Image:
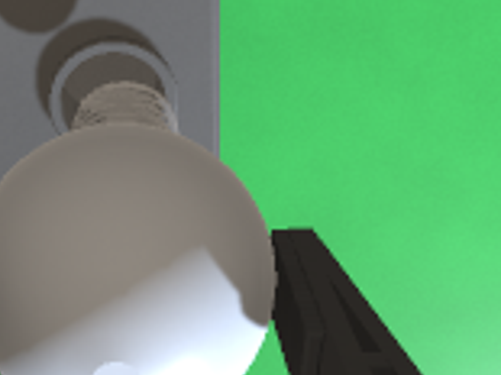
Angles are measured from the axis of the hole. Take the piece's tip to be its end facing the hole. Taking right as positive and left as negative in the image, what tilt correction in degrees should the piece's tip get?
-4°

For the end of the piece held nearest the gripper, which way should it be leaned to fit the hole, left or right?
right

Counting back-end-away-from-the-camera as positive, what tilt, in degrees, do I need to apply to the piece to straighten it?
-5 degrees

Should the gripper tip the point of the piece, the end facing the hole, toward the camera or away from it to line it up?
Away from it

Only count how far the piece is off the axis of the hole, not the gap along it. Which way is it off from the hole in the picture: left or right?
Right
